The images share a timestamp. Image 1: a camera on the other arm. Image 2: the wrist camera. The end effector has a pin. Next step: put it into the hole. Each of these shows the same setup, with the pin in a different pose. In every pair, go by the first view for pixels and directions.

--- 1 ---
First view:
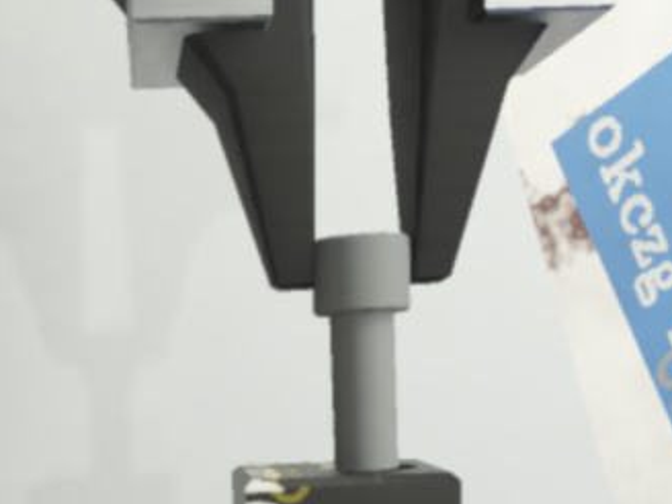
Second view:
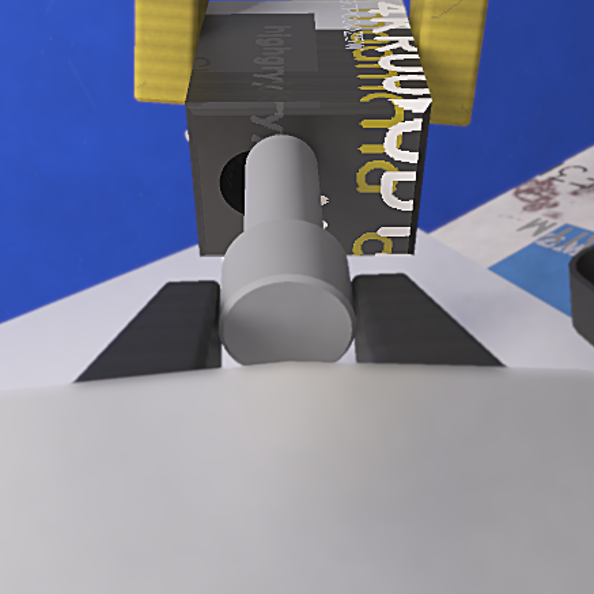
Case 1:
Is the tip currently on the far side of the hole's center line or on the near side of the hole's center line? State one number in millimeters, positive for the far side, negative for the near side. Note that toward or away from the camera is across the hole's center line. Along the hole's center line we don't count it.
-3.2
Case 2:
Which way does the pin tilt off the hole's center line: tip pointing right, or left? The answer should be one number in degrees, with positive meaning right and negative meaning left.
2
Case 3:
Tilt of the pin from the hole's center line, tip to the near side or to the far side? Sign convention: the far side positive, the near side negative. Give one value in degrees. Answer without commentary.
-1
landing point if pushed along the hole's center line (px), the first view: x=366, y=469

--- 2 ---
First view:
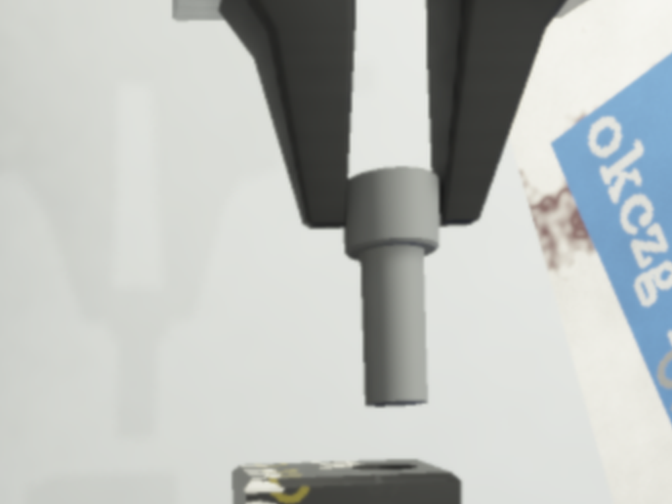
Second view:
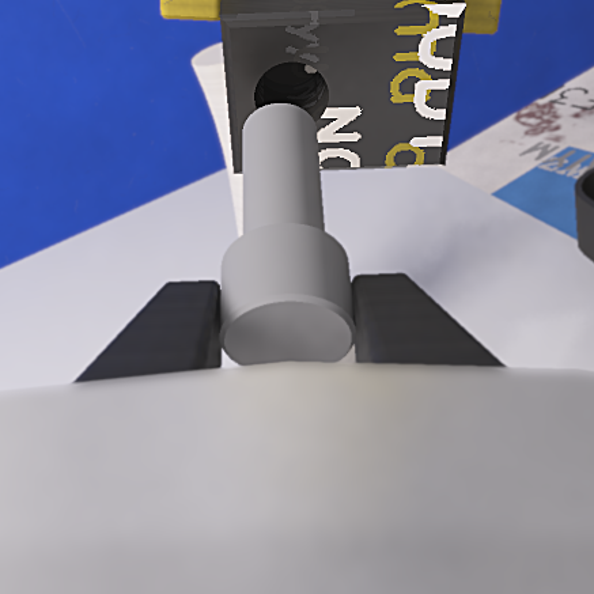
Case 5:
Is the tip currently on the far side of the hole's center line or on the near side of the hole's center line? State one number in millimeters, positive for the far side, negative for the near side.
0.3
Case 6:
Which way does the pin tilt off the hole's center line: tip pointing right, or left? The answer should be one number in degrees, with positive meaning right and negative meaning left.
2
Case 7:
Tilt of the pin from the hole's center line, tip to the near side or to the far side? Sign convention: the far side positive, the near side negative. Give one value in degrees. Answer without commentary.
-8
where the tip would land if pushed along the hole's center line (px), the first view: x=396, y=466

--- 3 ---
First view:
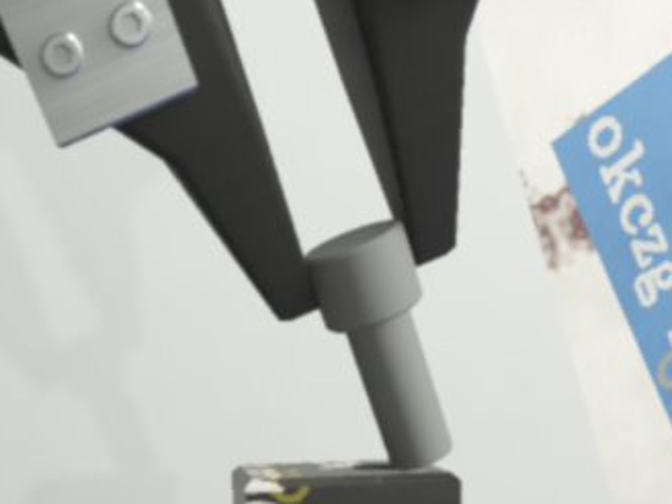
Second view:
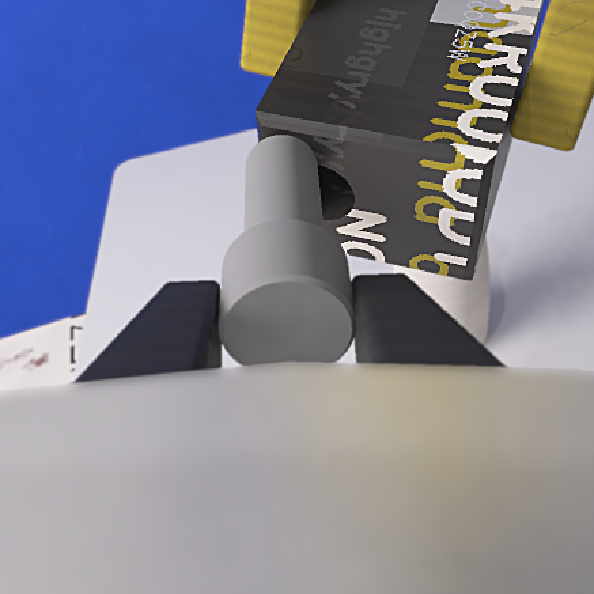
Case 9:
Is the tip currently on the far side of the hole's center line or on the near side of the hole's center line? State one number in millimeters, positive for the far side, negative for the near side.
-4.1
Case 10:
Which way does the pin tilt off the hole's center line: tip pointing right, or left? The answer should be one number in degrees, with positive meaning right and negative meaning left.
17
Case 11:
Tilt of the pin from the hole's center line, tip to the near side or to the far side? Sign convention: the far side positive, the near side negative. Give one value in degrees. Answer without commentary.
17
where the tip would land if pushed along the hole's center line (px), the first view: x=421, y=469
